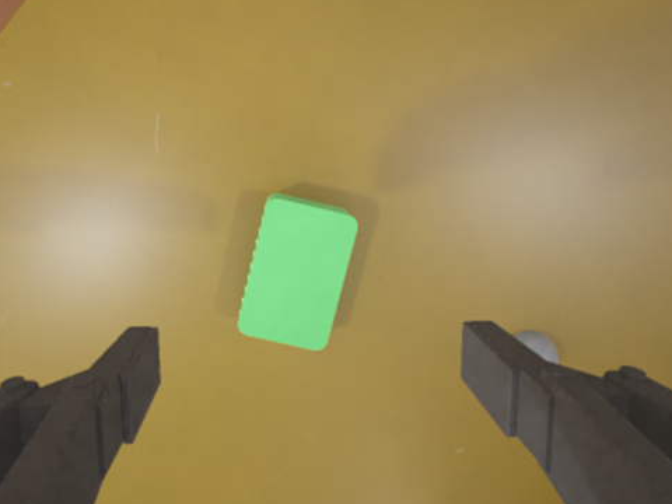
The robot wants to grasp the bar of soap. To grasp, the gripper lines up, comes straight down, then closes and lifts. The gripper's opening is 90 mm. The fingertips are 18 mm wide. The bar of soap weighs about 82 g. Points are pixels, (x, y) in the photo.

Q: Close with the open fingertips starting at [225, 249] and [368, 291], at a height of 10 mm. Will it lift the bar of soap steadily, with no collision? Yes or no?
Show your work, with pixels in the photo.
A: Way in: clear.
The fingers overlap it by 14 mm from their tips.
Width at the pads: 53 mm
Once gripped, the pads press on it head-on.
Weight: about 82 g
Center of mass: [295, 269], 1 mm horizontally from the middle of where it's gripped
The pads can hold that.
Answer: Yes
